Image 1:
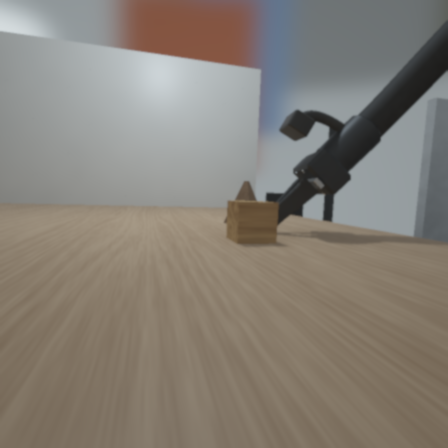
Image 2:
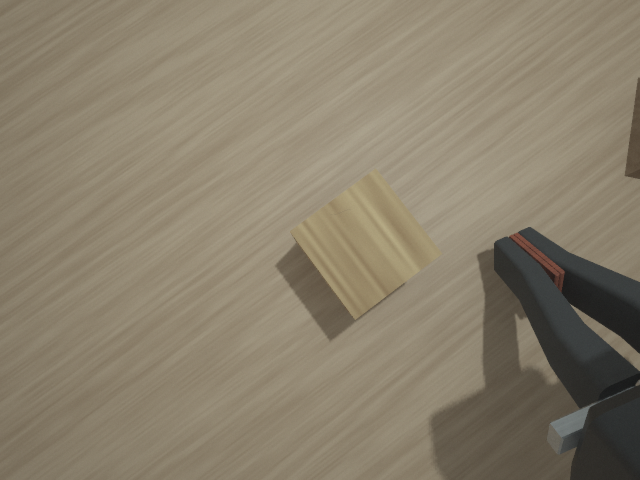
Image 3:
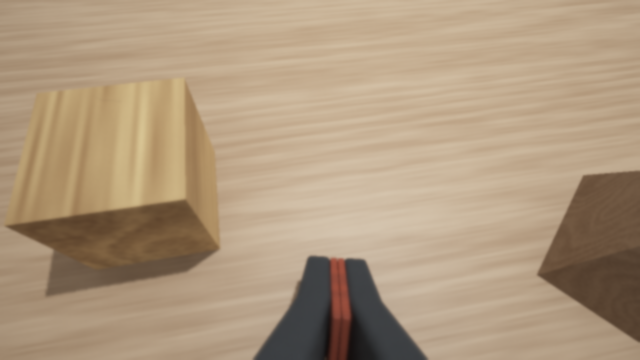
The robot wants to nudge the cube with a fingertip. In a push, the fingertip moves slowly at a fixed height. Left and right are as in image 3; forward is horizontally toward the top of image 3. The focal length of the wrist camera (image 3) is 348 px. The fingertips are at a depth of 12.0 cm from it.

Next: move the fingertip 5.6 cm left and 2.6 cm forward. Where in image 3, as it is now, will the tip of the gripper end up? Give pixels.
(184, 212)

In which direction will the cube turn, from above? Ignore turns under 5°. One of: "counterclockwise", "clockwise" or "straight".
clockwise
